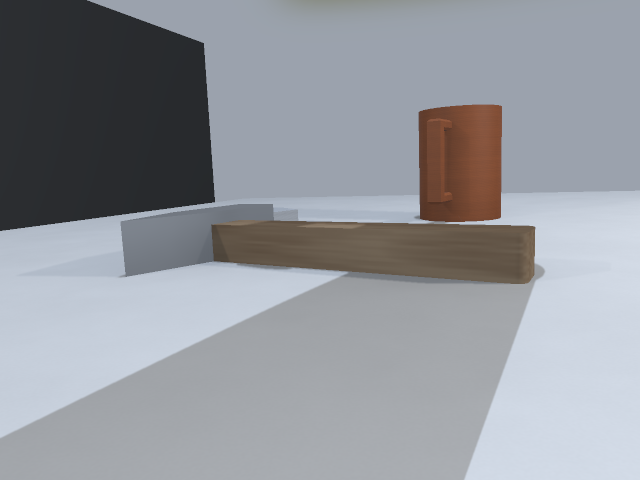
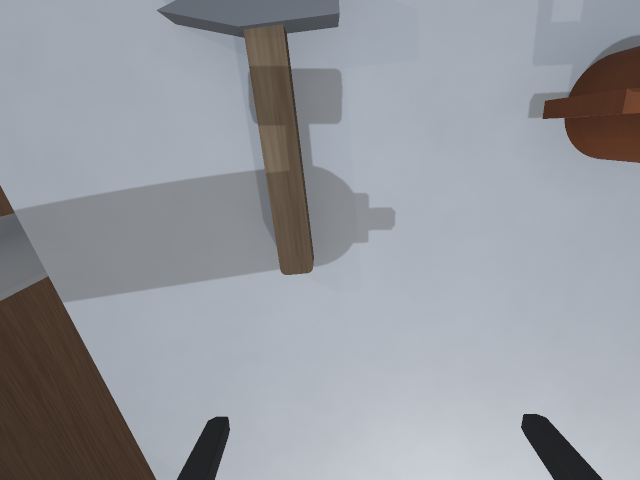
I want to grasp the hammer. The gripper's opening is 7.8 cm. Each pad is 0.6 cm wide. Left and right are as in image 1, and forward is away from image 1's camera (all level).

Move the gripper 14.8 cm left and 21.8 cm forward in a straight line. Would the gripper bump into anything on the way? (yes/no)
no
